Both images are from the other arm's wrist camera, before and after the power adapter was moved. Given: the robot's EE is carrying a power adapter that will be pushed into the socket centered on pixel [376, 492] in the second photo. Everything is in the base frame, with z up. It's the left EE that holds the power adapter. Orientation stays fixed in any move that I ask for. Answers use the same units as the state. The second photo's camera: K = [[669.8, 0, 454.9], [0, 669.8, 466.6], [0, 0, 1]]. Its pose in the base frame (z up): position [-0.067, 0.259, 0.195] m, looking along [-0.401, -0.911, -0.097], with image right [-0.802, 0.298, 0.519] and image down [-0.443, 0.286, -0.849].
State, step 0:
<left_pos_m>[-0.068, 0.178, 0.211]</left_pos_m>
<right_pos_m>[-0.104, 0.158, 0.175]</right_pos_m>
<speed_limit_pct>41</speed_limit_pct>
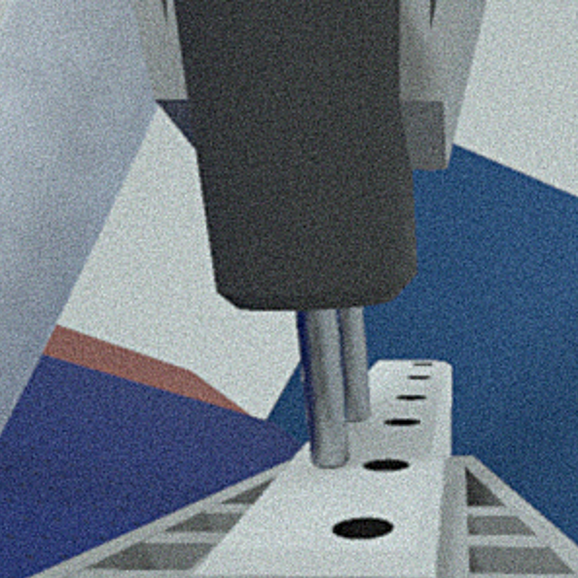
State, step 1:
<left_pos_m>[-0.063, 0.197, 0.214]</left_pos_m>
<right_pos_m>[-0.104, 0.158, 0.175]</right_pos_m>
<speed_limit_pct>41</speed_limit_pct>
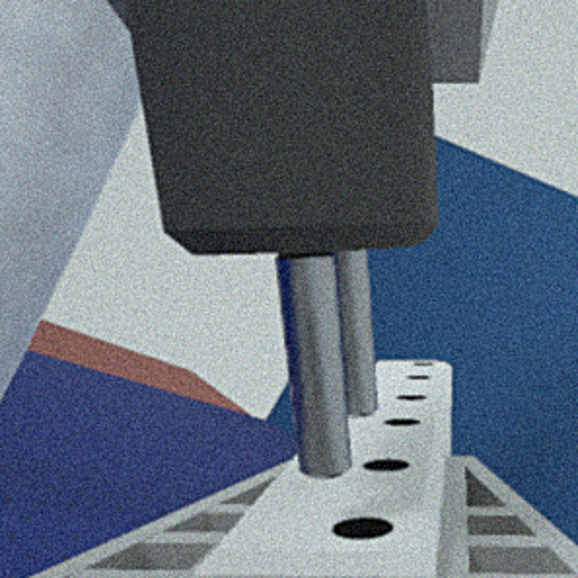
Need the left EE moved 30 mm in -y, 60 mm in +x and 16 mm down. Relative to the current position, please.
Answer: [0.060, -0.030, -0.016]
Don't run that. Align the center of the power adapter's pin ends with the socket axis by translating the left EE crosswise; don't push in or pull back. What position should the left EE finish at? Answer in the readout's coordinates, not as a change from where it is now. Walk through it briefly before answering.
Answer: Now at [-0.063, 0.197, 0.214]
Move by [-0.002, 0.001, 0.002]
x: -0.063 - 0.002 = -0.065
y: 0.197 + 0.001 = 0.198
z: 0.214 + 0.002 = 0.216
Answer: [-0.065, 0.198, 0.216]
